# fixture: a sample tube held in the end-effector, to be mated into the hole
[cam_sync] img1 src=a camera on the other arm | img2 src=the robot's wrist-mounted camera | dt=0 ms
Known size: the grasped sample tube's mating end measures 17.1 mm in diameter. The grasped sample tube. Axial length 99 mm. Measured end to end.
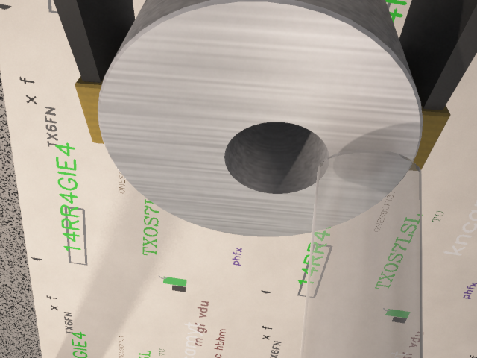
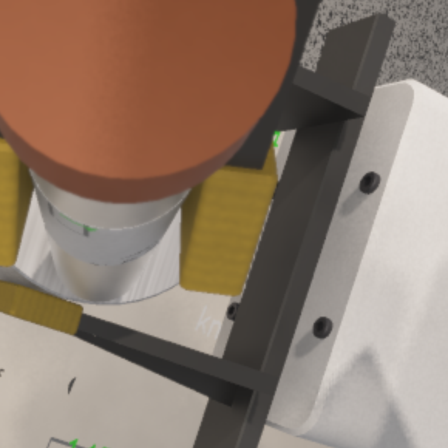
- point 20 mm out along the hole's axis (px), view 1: [272, 255]
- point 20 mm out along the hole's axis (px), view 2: [140, 162]
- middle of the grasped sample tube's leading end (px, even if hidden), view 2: [99, 257]
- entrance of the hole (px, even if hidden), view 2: [99, 172]
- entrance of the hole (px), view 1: [276, 161]
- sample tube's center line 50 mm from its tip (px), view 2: [107, 196]
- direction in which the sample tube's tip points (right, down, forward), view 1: [0.15, -0.93, 0.33]
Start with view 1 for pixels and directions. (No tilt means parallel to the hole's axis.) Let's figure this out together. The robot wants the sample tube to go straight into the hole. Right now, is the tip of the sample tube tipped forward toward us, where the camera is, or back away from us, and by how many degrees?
Forward toward us, 19 degrees.
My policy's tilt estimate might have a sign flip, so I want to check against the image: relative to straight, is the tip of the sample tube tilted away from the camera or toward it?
The tip is tilted toward the camera.
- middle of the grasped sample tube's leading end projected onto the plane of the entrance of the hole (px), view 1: [365, 154]
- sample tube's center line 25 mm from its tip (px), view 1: [360, 319]
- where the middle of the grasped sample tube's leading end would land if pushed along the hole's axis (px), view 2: [93, 257]
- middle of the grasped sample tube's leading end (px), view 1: [367, 168]
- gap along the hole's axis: 3.4 mm
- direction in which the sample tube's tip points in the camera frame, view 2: [0.05, 0.07, 1.00]
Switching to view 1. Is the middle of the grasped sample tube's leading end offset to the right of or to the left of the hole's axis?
right
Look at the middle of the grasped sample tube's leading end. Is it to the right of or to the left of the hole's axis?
right
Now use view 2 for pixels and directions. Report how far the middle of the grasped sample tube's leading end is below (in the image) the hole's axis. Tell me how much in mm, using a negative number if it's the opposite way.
+15.9
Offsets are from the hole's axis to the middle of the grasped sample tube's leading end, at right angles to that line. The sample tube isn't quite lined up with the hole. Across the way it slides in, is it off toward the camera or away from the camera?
toward
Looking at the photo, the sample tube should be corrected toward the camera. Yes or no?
No
